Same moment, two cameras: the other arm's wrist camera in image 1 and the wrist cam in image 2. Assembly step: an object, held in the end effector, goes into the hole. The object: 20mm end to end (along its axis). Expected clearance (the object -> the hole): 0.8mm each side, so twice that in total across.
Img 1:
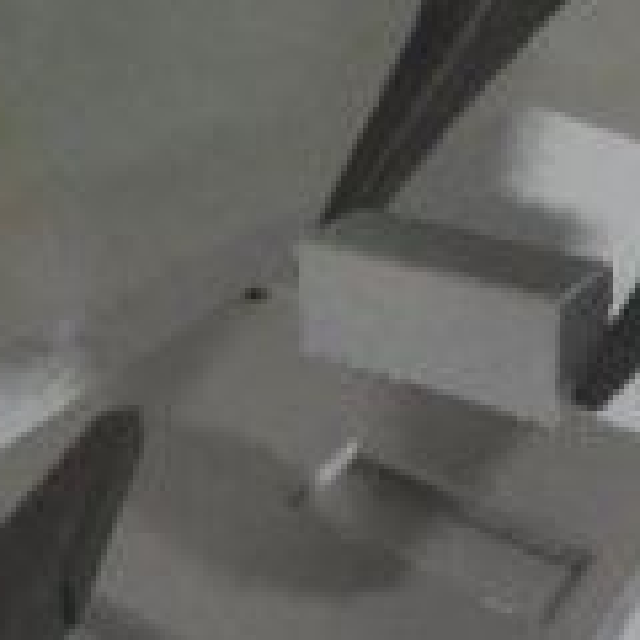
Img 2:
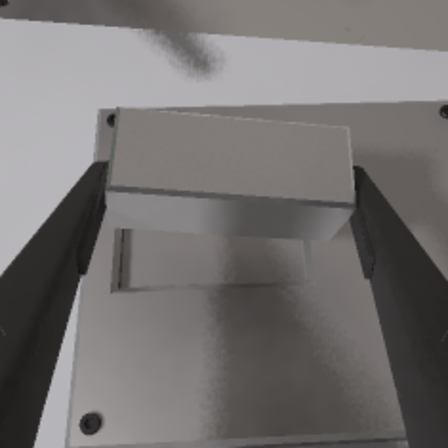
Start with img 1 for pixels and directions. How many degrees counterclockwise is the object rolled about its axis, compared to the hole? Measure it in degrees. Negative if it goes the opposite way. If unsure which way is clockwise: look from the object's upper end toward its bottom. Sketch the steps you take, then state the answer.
Across its bottom, its midline runs from [339, 335] to [576, 405]
Matched to the hole, that would run from [335, 337] to [579, 401]
So it's rolled about 3° clockwise
Answer: -3
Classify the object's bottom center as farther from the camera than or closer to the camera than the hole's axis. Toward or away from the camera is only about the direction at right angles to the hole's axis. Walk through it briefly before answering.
Img 1: bottom at [450, 368], hole at [443, 525]
Img 2: bottom at [221, 197], hole at [212, 246]
Let g be the gap along the axis, d the offset away from img 1's camera, and s the offset to the right in img 1
s ≈ -1.4 mm
In img 1 it looks 24.4 mm out along the axis: 0.74 g + 0.67 d = 24.4
In img 2 it looks 10.2 mm out along the axis: 0.38 g - 0.83 d - 0.41 s = 10.2
Solving: g = 30.7 mm, d = 2.5 mm
Answer: farther
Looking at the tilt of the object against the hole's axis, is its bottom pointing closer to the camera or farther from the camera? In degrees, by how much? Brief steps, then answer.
If it were straight, the object would be seen about 55° from end-on
It's seen about 63° from end-on
Its upper end leans 63 - 55 = 8° farther from the camera, so its bottom points closer to the camera
Answer: closer, 8 degrees
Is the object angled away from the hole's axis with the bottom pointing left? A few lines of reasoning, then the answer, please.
Bottom at [450, 368]
20 mm back along its center line: [451, 249]
If it were straight, that would be at [461, 257]
The difference has a component of 11.0 px left
At about 6.7 px/mm, that's 11.0 / 6.7 = 1.6 mm
Its upper end leans asin(1.6 / 20) = 5° that way, so its bottom points right
Answer: no
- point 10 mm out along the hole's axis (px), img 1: [448, 480]
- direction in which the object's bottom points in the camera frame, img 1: [0.01, 0.91, 0.42]
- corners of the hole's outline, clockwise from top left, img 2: [121, 215], [300, 209], [308, 279], [117, 286]
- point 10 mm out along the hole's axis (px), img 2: [212, 230]
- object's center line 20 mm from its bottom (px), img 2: [235, 155]
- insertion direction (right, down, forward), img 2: [-0.03, 0.56, 0.83]
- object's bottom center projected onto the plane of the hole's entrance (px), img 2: [221, 251]
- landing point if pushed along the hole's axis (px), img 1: [436, 515]
